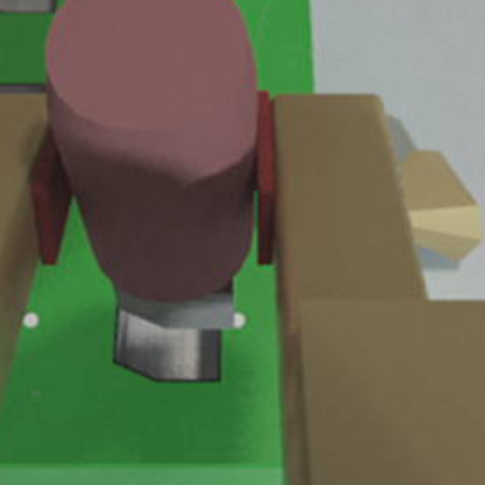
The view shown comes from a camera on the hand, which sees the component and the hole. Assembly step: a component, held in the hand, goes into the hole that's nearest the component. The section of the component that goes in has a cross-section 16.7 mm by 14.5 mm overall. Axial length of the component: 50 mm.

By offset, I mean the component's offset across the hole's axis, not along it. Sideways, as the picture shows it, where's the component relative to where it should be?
Too far right

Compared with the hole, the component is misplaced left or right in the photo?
Right

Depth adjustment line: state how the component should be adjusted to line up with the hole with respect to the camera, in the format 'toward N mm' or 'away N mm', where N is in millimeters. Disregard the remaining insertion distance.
away 1 mm

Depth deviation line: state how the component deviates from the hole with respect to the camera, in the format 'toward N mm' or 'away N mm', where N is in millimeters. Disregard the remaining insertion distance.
toward 1 mm
